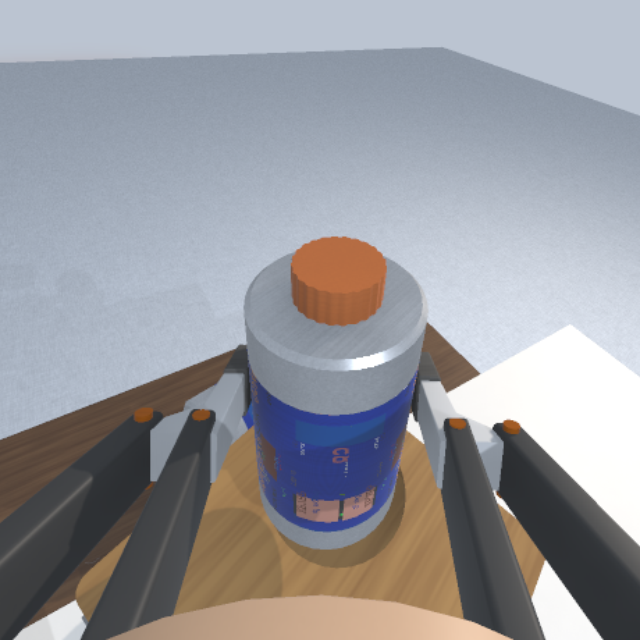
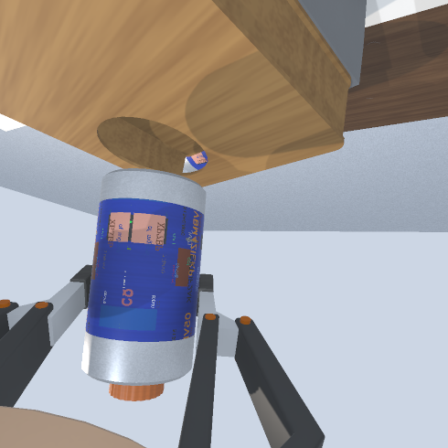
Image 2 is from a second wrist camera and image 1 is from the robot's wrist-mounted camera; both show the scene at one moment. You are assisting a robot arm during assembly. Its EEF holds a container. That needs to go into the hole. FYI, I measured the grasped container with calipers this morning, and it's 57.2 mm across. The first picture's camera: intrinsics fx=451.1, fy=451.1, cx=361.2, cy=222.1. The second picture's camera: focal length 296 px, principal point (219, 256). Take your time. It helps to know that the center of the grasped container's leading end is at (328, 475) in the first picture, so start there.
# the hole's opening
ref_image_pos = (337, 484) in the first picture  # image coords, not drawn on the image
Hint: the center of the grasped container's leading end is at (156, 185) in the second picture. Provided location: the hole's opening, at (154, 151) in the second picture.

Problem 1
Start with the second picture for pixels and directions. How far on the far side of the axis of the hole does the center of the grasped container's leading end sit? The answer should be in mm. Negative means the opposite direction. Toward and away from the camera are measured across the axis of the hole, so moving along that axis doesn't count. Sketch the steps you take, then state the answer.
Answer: The second picture: leading end at (156, 185), hole at (154, 151)
The first picture: leading end at (328, 475), hole at (337, 484)
Let g be the gap along the axis, d the offset away from the second picture's camera, and s the offset to the right in the second picture
s ≈ 5.2 mm
In the second picture it looks 17.8 mm out along the axis: 0.91 g + 0.42 d - 0.01 s = 17.8
In the first picture it looks 1.9 mm out along the axis: 0.43 g + 0.9 d - 0.03 s = 1.9
Solving: g = 23.8 mm, d = -9.1 mm
=> -9.1
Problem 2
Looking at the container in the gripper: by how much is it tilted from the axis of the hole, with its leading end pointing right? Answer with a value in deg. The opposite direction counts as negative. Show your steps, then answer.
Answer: Leading end at (156, 185)
50 mm back along its center line: (147, 274)
If it were straight, that would be at (137, 272)
The difference has a component of 10.4 px right
At about 1.88 px/mm, that's 10.4 / 1.88 = 5.5 mm
Its rear end leans asin(5.5 / 50) = 6° that way, so its leading end points left
=> -6
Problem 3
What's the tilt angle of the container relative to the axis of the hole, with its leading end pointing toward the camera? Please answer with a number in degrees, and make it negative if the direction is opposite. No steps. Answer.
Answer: 3
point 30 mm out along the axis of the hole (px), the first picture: (346, 451)
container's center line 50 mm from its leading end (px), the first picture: (332, 399)
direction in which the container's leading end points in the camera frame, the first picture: [-0.07, 0.85, 0.52]
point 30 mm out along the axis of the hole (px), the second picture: (144, 198)
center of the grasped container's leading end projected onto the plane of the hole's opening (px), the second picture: (164, 147)
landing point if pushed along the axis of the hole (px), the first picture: (321, 501)
